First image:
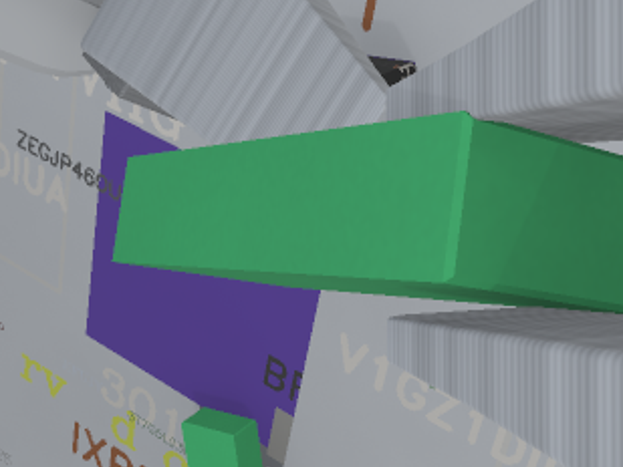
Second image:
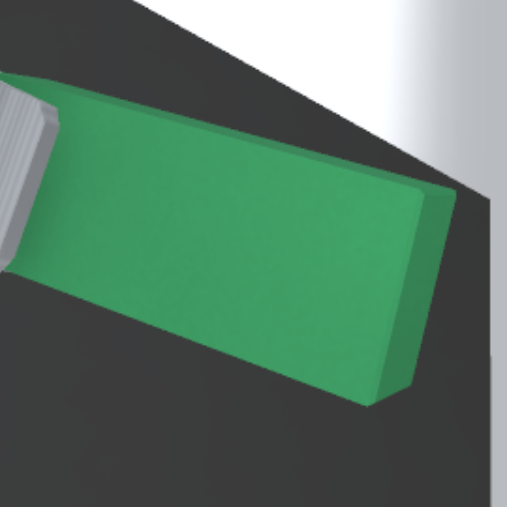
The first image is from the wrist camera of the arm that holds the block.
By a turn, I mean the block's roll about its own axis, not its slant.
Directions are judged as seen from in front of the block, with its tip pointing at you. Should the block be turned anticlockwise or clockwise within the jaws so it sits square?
Clockwise
